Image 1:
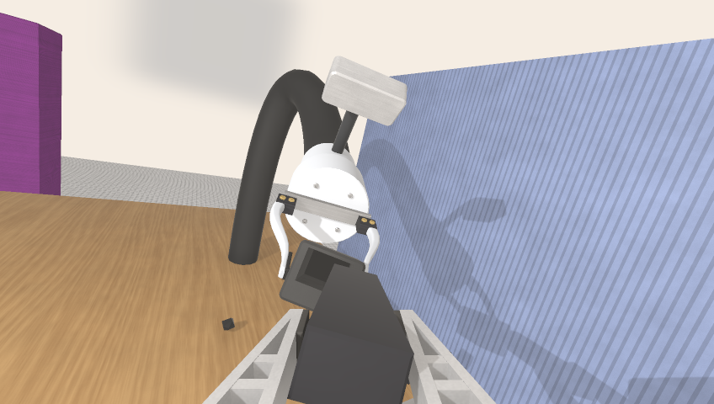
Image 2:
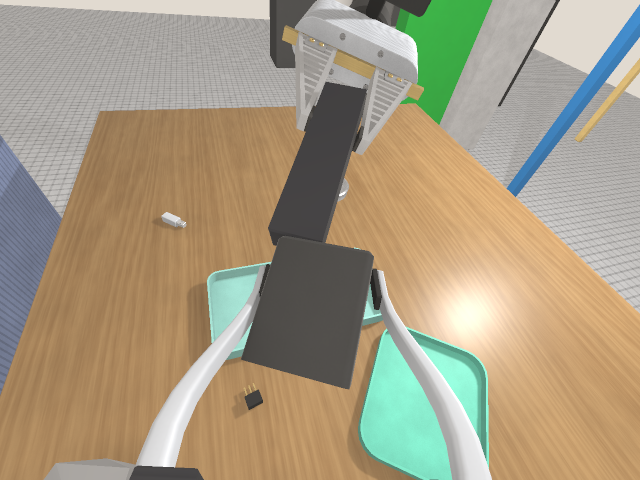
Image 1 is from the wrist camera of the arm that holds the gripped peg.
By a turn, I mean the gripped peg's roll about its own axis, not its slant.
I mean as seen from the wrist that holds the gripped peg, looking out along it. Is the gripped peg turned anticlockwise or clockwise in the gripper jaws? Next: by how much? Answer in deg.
Clockwise, 14 deg

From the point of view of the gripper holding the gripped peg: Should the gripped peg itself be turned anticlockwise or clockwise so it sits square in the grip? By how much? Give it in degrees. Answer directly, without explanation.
Anticlockwise, 14 deg

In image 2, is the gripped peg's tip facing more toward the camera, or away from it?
Toward

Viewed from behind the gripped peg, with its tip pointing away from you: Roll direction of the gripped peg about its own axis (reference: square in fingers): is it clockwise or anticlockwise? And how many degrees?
Clockwise, 14 deg

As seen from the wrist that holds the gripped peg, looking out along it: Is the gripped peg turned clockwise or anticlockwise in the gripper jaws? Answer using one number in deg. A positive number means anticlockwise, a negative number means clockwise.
-14
